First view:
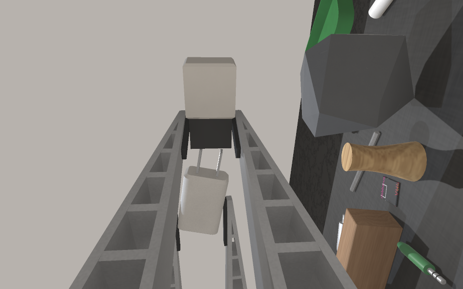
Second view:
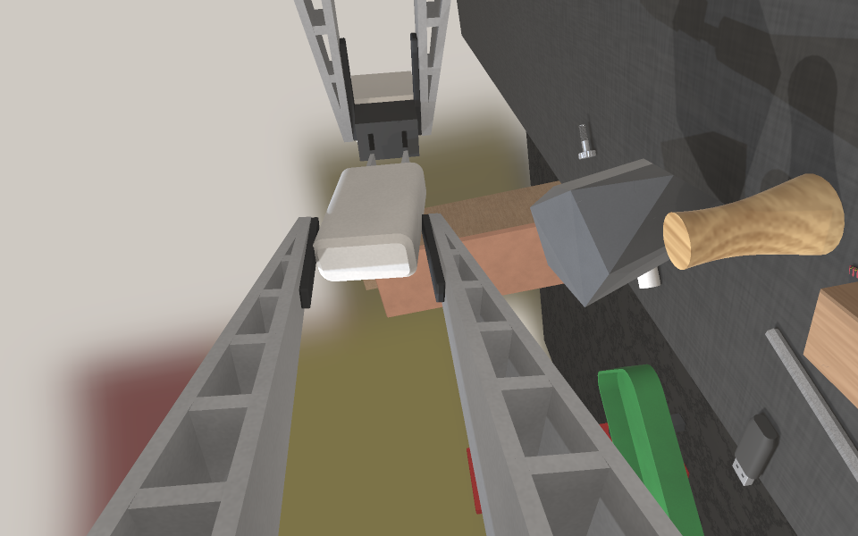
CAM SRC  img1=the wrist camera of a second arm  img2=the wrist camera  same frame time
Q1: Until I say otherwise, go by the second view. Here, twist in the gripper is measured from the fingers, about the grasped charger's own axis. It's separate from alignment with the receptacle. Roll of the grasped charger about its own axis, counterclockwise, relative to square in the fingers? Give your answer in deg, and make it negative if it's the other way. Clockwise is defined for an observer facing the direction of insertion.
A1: +9.6
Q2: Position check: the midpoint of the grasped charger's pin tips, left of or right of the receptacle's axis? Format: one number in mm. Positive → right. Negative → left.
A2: +0.1
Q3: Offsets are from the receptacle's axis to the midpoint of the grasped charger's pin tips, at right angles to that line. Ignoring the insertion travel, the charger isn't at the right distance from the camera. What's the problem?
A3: It's too far from the camera.
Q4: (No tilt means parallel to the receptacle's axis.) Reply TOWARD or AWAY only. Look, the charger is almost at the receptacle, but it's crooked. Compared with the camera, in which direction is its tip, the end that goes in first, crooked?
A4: AWAY
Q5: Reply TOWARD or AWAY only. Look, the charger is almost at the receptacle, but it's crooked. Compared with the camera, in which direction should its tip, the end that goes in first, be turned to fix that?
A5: TOWARD
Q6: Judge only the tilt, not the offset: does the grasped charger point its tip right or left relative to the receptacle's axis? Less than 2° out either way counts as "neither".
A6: right
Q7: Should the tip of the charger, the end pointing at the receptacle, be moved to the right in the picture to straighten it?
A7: No
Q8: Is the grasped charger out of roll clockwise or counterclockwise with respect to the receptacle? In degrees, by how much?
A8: counterclockwise, 5.2°
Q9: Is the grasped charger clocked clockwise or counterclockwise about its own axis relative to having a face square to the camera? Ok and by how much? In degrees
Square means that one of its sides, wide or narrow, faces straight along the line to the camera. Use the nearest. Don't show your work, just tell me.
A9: counterclockwise, 23.2°
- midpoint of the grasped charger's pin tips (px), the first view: [211, 149]
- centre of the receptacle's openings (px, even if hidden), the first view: [211, 142]
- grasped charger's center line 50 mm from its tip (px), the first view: [200, 212]
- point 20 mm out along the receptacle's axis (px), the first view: [211, 170]
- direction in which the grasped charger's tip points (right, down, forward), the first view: [0.18, -0.89, -0.42]
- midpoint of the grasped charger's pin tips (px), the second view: [390, 159]
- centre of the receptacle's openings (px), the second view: [388, 140]
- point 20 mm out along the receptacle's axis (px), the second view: [390, 166]
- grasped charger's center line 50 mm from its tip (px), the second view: [370, 236]
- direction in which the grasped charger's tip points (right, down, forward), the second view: [0.06, -0.62, 0.78]
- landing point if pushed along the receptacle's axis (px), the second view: [389, 150]
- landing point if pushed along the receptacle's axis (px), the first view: [211, 139]
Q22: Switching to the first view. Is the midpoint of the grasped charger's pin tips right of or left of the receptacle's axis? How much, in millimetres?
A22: right, 0.2 mm
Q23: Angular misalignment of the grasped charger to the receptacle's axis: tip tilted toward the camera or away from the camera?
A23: away
